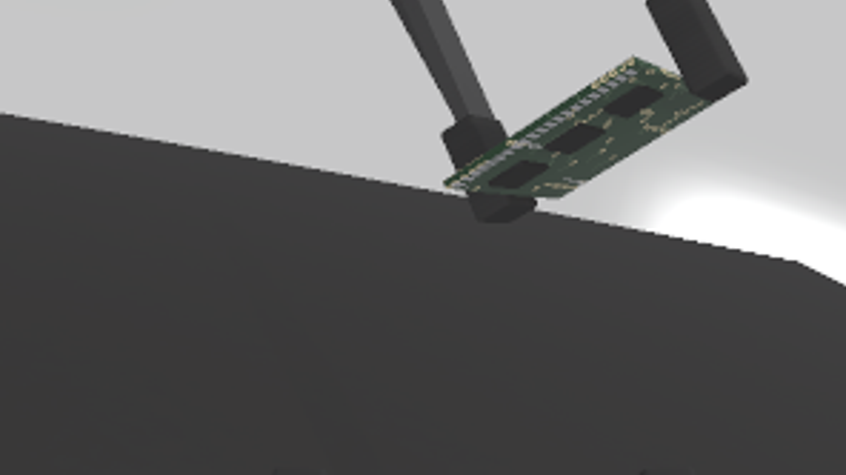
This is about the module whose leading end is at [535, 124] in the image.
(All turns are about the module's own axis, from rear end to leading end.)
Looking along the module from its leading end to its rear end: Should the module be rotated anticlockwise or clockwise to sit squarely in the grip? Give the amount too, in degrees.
clockwise, 1°
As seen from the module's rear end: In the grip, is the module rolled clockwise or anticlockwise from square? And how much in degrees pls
clockwise, 1°
